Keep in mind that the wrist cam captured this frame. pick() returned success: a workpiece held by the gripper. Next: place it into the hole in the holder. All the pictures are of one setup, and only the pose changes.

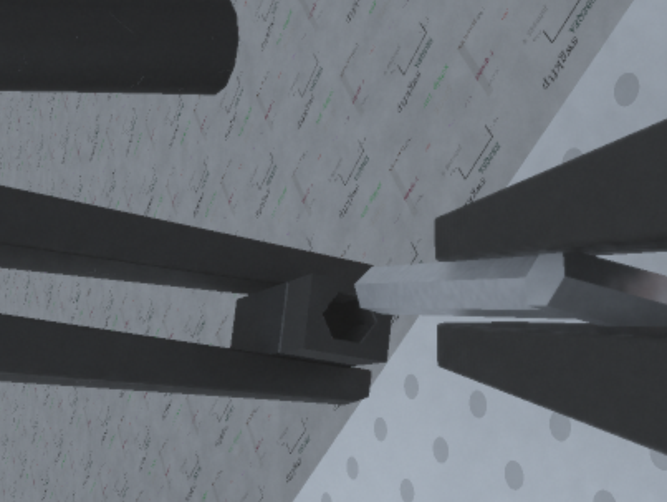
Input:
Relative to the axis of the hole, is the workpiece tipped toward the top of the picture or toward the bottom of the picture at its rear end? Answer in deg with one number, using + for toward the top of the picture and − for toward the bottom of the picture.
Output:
-6
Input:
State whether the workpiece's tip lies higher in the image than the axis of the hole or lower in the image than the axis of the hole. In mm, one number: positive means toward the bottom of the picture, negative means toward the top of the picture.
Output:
-2.3

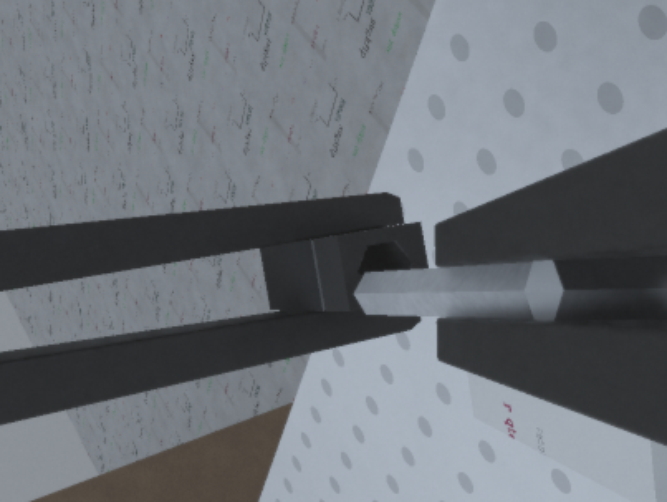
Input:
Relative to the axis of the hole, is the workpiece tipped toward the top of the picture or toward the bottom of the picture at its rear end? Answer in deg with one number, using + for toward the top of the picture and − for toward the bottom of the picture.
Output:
0
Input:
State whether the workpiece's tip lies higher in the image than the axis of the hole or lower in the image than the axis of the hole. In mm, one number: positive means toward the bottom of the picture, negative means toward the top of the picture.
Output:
3.1
